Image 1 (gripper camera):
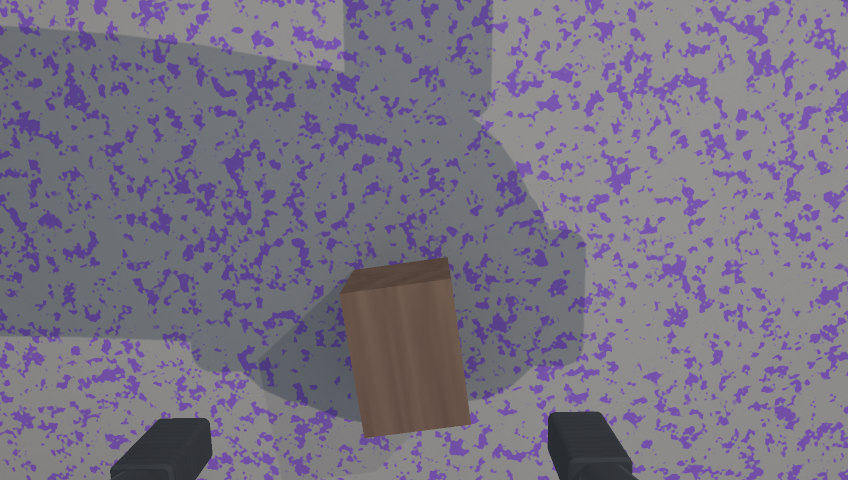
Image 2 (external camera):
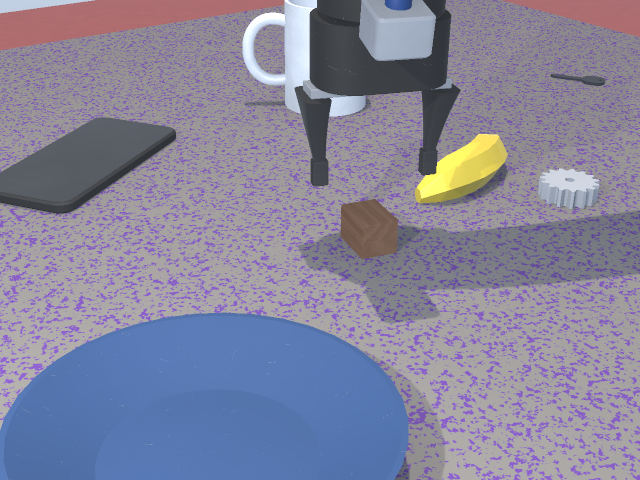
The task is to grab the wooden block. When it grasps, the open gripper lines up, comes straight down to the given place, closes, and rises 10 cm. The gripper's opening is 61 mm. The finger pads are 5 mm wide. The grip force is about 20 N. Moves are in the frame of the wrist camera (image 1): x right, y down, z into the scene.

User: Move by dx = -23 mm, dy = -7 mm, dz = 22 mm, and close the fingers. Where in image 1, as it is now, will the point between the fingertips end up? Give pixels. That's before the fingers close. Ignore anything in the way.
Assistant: (282, 370)

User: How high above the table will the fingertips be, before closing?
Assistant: 20 mm

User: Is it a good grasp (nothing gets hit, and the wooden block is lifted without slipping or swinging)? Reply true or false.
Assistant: false

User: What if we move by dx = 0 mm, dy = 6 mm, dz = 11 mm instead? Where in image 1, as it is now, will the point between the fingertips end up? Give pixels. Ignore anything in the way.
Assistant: (383, 445)

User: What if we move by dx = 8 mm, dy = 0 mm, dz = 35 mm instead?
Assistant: (425, 385)

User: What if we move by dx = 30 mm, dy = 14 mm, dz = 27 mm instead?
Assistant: (516, 455)
